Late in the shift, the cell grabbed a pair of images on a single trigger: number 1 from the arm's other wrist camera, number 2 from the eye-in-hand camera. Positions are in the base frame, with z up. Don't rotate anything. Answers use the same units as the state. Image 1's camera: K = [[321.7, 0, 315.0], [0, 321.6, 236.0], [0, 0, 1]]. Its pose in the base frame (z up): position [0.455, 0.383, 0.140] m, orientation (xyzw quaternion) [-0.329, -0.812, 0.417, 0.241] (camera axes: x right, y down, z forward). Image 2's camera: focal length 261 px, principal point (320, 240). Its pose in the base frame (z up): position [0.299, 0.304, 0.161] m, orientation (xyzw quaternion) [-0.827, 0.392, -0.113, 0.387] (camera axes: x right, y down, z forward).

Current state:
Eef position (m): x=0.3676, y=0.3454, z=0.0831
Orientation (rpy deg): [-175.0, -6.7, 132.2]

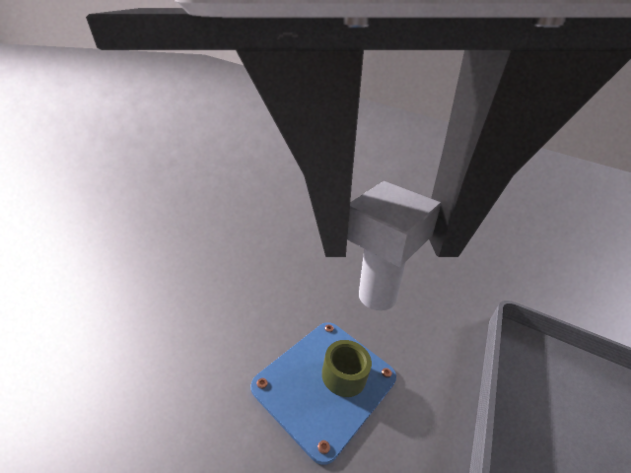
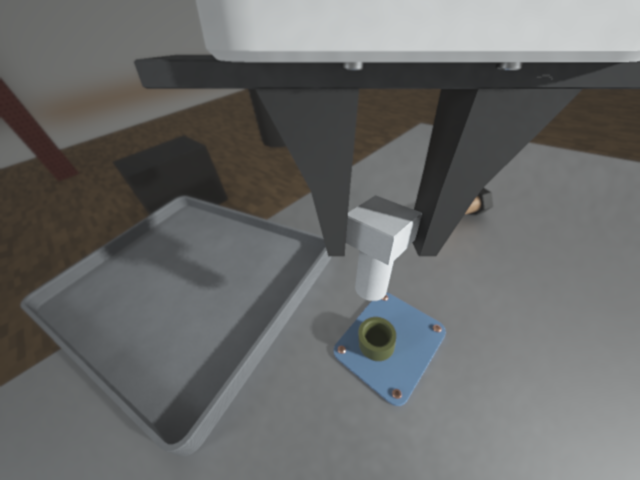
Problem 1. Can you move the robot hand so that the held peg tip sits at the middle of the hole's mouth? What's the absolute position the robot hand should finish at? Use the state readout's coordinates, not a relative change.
x=0.3696, y=0.3412, z=0.0437
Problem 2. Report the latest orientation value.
[-175.0, -6.7, 132.2]
